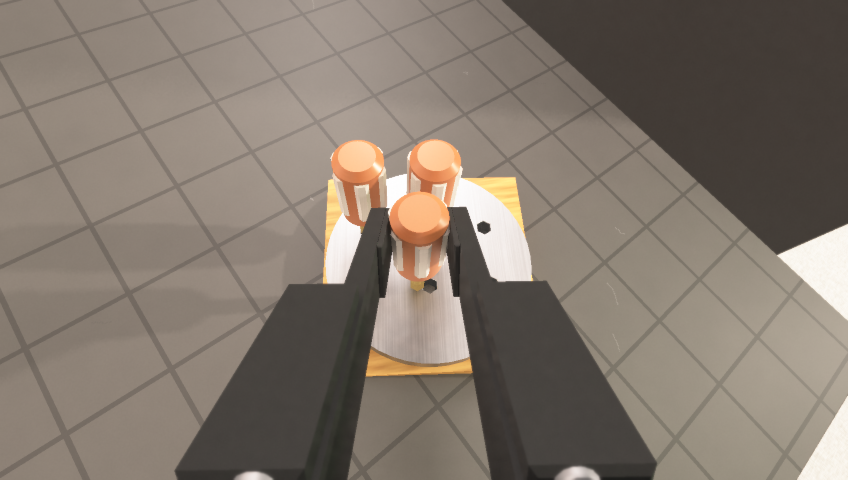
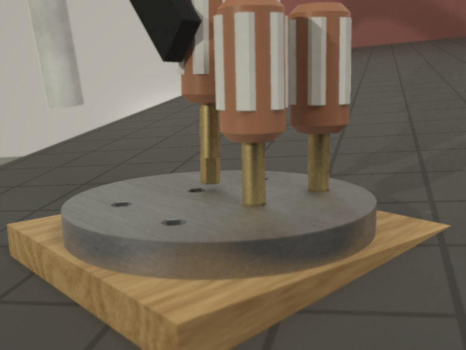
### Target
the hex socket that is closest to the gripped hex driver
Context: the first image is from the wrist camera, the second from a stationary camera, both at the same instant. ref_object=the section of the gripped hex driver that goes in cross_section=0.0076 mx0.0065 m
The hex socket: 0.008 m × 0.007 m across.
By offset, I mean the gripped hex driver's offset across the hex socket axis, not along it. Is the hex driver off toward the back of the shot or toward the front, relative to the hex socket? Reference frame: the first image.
Toward the front

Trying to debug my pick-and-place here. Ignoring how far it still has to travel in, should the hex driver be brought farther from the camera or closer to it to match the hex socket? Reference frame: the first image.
Farther

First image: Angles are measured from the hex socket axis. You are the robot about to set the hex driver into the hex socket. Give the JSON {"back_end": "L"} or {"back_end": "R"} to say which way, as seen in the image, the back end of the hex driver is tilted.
{"back_end": "L"}

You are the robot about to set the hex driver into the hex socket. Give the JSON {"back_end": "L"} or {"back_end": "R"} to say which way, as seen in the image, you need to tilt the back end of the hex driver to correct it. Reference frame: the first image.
{"back_end": "R"}

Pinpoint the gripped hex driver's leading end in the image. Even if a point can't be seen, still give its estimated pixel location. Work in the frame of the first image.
(417, 284)

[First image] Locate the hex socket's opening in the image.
(429, 285)

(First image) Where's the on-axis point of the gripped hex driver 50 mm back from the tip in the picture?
(418, 241)

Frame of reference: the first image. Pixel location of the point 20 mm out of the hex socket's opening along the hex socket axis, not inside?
(432, 270)

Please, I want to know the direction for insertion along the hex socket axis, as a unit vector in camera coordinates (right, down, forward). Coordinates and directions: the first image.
[-0.05, 0.43, 0.90]

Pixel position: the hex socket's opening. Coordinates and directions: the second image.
(196, 190)

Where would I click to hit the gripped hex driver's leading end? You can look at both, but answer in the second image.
(210, 183)

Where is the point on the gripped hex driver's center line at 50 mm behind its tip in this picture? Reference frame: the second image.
(209, 46)

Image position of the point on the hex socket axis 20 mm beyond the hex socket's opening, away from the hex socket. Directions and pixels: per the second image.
(194, 136)

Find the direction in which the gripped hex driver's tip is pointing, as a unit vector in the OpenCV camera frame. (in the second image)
[0.00, 0.99, 0.17]

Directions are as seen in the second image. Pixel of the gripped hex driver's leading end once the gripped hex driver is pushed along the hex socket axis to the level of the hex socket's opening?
(210, 187)

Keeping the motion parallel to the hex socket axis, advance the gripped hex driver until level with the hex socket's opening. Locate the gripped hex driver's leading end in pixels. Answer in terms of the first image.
(417, 285)

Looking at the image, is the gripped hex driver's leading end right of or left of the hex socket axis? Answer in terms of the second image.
Right

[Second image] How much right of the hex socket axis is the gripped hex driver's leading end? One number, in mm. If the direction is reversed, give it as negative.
5.2
